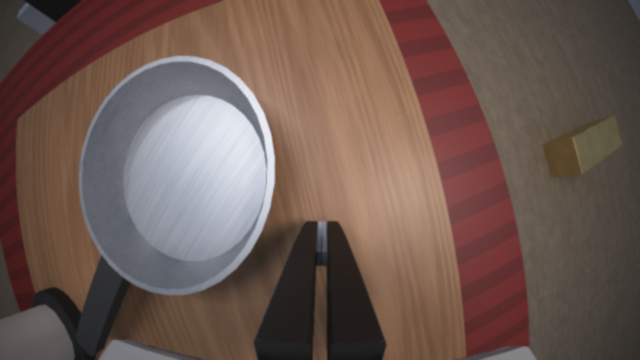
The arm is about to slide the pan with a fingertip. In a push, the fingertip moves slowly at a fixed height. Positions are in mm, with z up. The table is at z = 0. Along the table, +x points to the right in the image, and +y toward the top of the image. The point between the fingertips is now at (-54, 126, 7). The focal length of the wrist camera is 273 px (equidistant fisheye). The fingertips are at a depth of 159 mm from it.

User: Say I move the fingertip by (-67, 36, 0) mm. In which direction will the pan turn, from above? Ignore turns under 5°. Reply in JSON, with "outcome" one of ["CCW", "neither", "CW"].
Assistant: {"outcome": "CCW"}
